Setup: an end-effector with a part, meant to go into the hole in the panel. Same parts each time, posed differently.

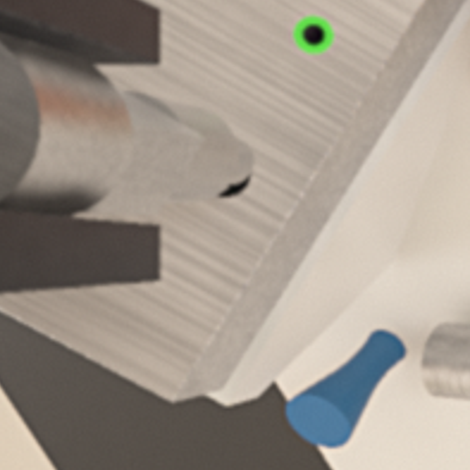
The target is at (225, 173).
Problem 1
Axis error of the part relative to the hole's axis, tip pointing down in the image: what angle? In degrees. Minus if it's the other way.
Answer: -3
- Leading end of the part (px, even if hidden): (230, 160)
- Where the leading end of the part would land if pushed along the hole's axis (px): (276, 173)

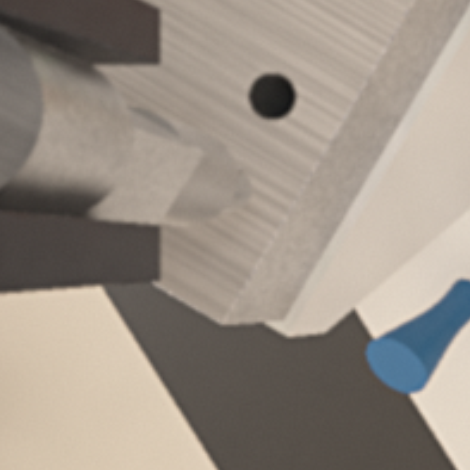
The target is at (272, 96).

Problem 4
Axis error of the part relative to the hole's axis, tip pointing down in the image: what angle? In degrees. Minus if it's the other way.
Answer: 3

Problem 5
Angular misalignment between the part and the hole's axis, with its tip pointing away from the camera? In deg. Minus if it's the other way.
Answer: 8
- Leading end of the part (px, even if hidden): (227, 189)
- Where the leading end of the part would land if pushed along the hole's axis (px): (284, 198)

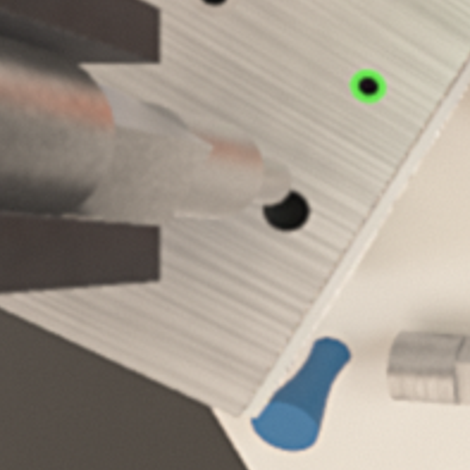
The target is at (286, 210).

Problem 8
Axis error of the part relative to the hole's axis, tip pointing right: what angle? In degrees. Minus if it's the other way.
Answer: 22

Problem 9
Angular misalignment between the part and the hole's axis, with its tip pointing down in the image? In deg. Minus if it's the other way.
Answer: 2
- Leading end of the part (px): (269, 180)
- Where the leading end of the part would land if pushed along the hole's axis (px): (290, 193)

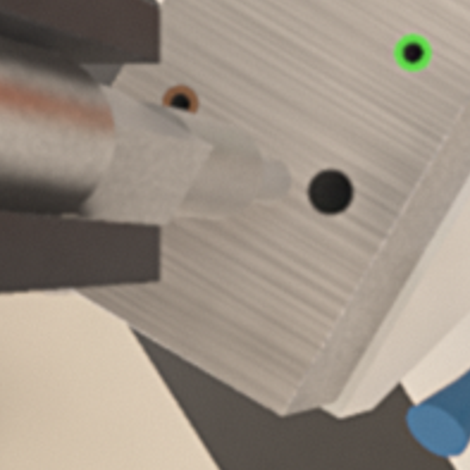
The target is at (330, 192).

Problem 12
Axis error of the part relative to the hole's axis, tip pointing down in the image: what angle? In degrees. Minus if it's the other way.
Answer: 0

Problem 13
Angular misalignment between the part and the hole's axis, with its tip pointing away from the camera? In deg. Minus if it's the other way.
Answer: 0
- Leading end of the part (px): (269, 180)
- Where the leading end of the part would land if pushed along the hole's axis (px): (330, 192)

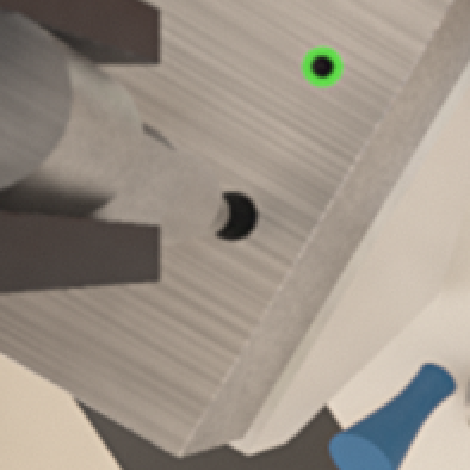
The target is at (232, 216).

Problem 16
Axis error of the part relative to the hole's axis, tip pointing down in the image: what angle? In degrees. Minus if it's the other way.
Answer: 7

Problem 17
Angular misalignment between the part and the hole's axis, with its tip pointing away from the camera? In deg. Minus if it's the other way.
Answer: 10
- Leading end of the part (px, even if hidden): (203, 212)
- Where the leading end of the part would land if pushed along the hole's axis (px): (233, 216)

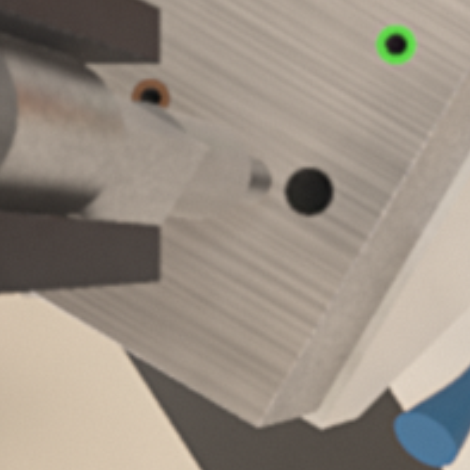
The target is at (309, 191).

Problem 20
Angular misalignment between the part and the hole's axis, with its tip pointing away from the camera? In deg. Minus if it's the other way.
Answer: 4
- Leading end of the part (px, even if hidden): (248, 180)
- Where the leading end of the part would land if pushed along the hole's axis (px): (285, 186)

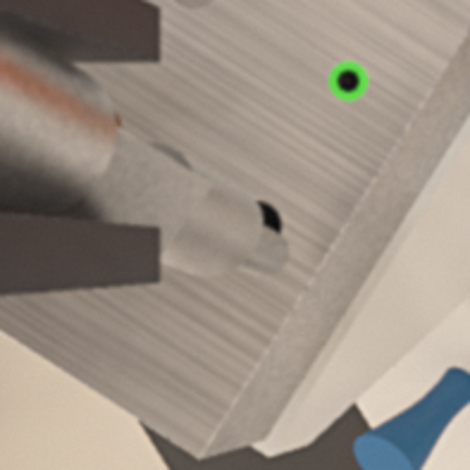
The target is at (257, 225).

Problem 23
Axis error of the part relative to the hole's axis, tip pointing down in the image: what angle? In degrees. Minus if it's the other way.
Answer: 13
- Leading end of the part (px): (266, 254)
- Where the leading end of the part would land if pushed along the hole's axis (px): (306, 256)

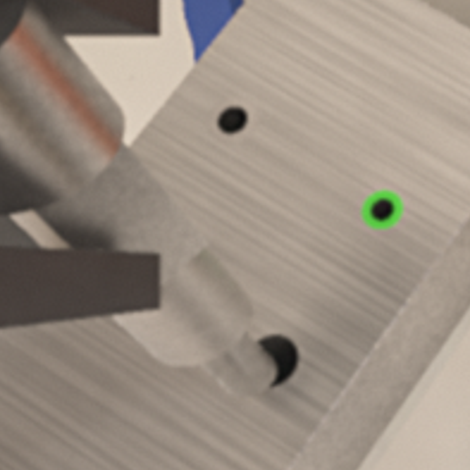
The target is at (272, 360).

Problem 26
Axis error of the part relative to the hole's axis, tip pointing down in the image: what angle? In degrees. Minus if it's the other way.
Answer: 18

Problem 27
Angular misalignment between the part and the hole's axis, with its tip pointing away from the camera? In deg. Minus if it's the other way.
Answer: -7
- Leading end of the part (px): (251, 376)
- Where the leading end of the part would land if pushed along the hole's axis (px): (269, 382)
